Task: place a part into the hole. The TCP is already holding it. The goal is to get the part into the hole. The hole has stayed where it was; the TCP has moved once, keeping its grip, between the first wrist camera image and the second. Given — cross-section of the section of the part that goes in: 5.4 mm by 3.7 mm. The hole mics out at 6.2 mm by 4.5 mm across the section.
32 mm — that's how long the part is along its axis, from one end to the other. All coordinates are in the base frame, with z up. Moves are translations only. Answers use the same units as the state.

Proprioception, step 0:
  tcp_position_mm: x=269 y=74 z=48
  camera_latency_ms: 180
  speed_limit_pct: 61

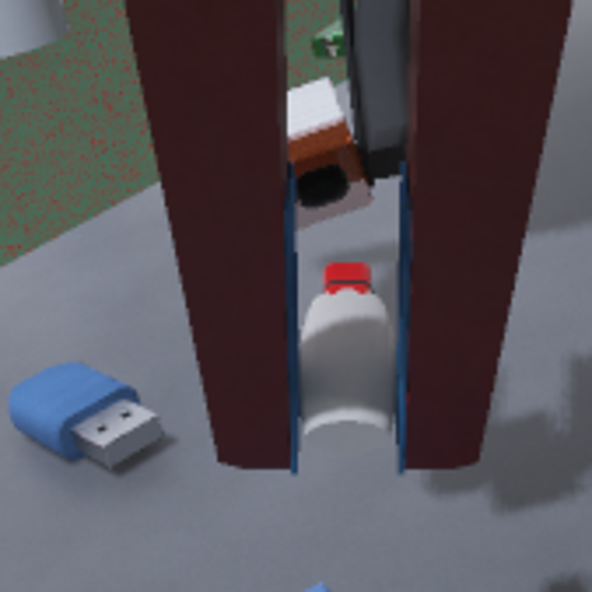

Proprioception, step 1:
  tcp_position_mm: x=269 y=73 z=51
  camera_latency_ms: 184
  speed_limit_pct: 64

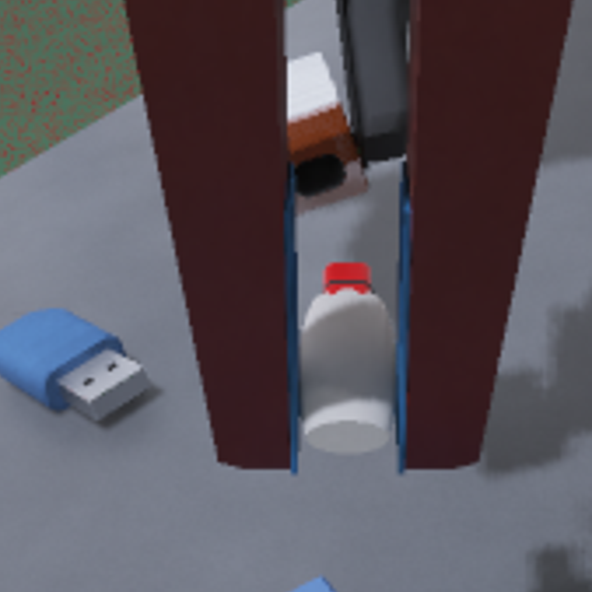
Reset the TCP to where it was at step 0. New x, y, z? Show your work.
Now at x=269 y=73 z=51
Move by x=0 y=1 z=-3
x: 269 + 0 = 269
y: 73 + 1 = 74
z: 51 - 3 = 48
Final answer: x=269 y=74 z=48
